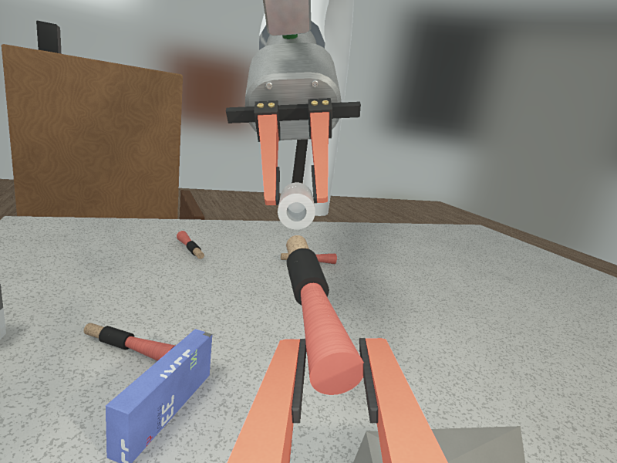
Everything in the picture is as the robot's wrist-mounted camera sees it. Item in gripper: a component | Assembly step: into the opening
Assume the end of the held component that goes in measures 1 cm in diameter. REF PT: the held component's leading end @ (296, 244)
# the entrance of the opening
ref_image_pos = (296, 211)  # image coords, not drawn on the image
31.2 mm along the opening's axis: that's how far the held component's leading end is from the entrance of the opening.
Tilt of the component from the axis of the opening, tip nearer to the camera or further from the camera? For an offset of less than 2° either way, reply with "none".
Nearer
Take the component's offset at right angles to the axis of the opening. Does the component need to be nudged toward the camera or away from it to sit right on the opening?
Toward it
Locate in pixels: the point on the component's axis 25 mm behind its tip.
(304, 270)
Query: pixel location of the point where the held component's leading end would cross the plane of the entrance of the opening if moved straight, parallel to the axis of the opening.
(296, 224)
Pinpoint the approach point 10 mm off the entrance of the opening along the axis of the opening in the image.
(296, 217)
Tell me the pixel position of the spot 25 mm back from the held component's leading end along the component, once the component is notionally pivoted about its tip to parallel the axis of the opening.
(296, 265)
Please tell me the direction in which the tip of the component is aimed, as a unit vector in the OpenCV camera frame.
[-0.17, -0.43, 0.89]
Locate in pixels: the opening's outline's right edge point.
(306, 212)
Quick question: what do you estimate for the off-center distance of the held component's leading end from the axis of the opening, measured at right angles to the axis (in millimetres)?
7.3 mm
